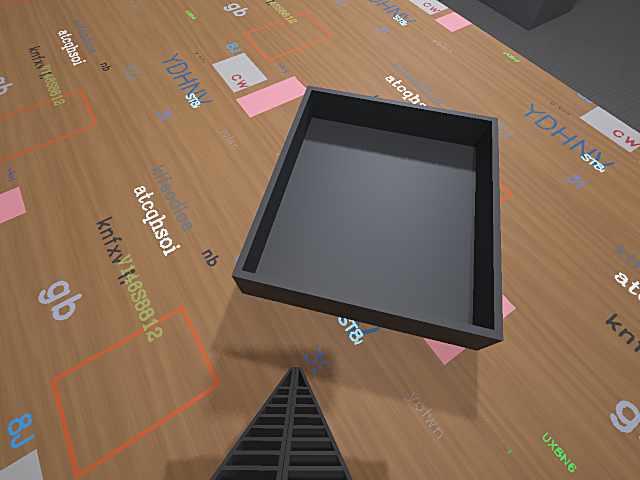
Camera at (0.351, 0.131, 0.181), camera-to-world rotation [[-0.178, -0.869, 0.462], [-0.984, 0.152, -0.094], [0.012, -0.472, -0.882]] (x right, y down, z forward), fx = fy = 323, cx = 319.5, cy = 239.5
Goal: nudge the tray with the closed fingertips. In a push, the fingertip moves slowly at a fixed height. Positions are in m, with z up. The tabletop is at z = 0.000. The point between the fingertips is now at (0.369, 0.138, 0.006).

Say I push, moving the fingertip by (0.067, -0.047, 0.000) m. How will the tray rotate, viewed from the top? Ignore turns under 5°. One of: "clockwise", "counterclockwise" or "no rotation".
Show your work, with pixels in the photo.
The push goes from (296, 375) to (356, 243).
In the photo, it goes mostly up.
The center of mass is at (378, 204).
The push's line passes through the center of mass.
Pushing up, through the center of mass, slides it with almost no turn.
Answer: no rotation
